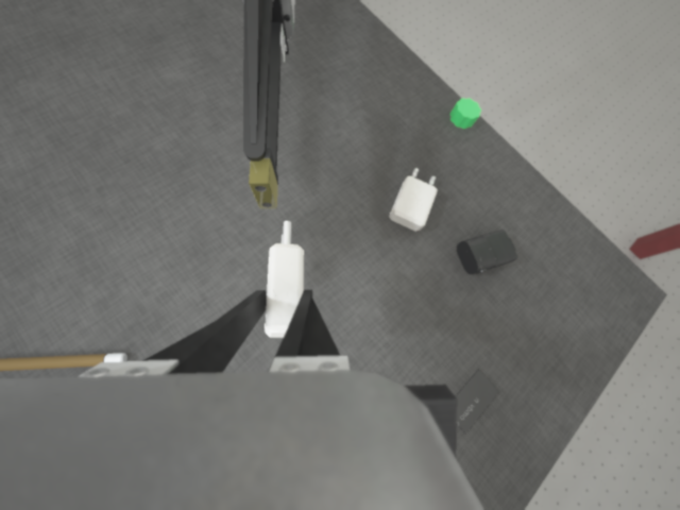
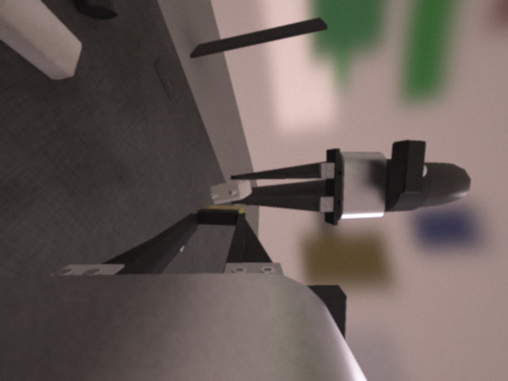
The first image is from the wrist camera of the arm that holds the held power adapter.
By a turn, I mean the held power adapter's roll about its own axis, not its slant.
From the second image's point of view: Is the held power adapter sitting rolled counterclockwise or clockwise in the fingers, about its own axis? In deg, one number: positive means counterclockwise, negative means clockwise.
12
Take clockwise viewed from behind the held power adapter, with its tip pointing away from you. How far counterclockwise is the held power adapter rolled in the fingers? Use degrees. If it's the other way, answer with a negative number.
-12
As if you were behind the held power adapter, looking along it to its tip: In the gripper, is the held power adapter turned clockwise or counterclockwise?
clockwise
